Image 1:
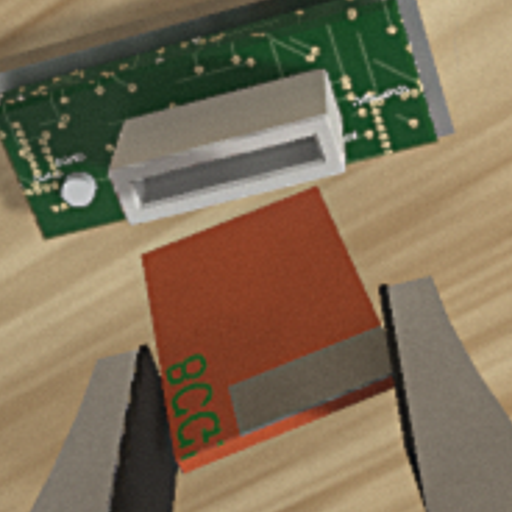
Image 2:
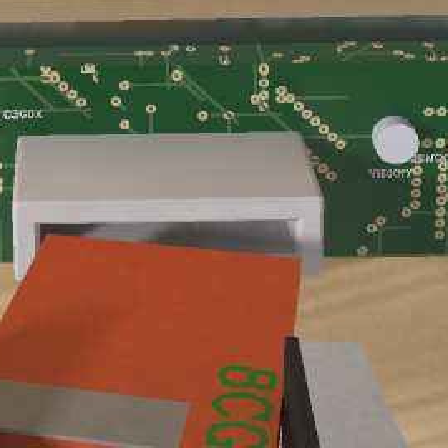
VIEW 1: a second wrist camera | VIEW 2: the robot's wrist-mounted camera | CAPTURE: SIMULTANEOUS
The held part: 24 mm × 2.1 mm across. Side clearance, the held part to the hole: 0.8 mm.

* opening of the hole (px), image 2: (168,241)
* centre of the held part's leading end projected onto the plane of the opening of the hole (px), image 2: (166,212)
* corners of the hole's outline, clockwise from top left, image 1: (131,183), (313,137), (322,161), (140,206)

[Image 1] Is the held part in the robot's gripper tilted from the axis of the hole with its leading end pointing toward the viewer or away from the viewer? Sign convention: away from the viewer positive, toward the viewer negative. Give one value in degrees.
-1
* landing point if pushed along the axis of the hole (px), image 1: (234,192)
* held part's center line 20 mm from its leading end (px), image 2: (134,368)
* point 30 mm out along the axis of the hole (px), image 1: (208,325)
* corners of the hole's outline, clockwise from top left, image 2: (39,227), (297,223), (296,256), (40,260)
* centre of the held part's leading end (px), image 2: (171,255)
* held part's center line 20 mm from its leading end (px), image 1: (266,336)

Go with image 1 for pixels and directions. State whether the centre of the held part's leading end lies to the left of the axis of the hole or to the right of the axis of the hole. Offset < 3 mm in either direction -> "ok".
ok

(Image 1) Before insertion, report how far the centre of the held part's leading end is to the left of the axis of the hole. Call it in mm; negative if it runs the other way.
-1
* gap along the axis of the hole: 7 mm

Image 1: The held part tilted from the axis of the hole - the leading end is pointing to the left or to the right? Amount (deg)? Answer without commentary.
left, 14 degrees
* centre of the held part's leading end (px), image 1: (231,224)
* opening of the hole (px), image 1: (225,172)

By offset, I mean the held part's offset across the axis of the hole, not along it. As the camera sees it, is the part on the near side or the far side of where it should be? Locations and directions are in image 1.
the far side

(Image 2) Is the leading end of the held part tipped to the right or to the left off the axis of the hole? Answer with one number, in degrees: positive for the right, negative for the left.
12
